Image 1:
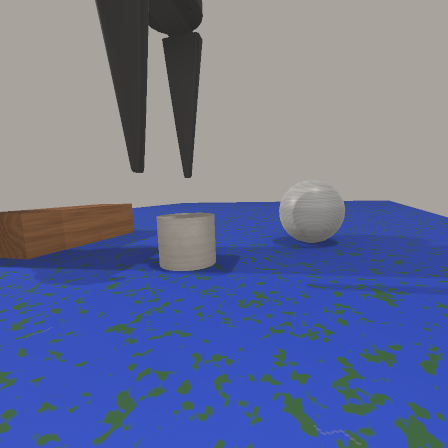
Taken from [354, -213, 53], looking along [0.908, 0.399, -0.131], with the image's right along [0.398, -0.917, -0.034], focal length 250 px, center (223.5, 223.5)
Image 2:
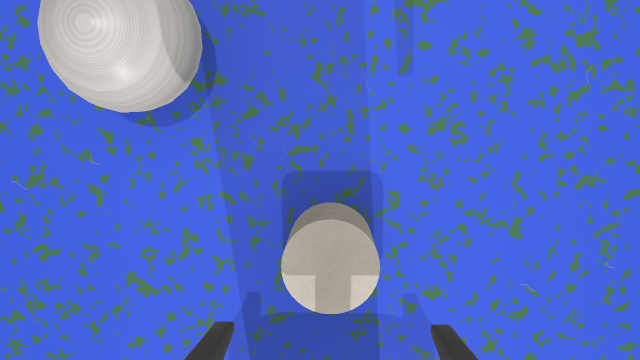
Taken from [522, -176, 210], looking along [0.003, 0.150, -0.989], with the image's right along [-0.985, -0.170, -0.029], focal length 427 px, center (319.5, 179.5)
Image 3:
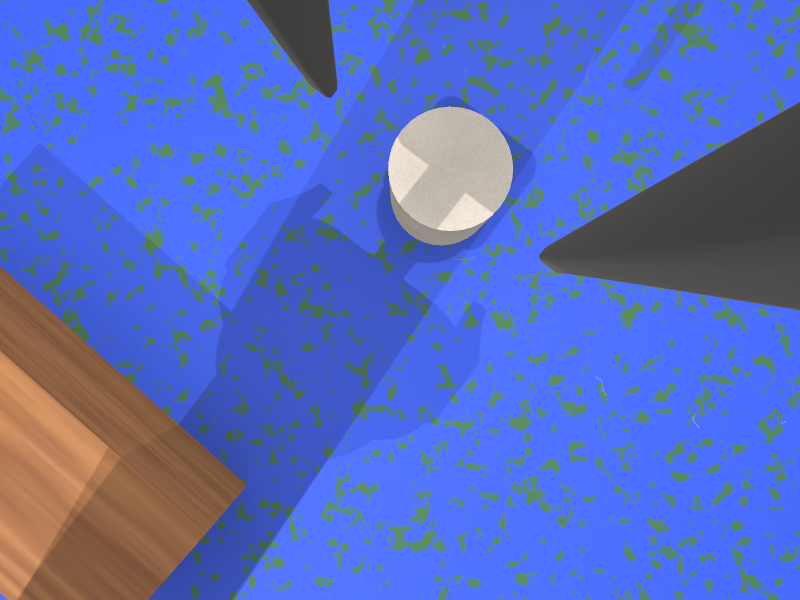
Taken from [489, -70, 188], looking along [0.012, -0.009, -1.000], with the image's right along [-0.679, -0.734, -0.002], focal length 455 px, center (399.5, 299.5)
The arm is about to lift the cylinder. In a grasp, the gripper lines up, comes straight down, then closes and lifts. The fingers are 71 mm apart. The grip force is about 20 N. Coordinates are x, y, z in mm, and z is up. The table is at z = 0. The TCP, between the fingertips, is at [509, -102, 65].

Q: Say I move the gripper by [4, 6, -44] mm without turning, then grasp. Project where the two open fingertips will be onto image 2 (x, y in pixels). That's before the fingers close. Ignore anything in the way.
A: [245, 290] and [398, 292]

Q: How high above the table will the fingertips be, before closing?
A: 21 mm

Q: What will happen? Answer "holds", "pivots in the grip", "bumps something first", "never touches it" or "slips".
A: slips

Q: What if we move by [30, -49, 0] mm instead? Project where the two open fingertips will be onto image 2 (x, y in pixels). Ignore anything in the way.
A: [169, 180] and [375, 181]

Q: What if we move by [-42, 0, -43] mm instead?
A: [343, 296] and [498, 298]

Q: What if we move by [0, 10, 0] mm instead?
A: [230, 352] and [424, 355]

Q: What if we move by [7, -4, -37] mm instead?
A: [238, 276] and [398, 278]

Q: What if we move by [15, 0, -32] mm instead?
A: [217, 285] and [380, 287]

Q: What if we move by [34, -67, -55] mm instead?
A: [208, 125] and [360, 125]
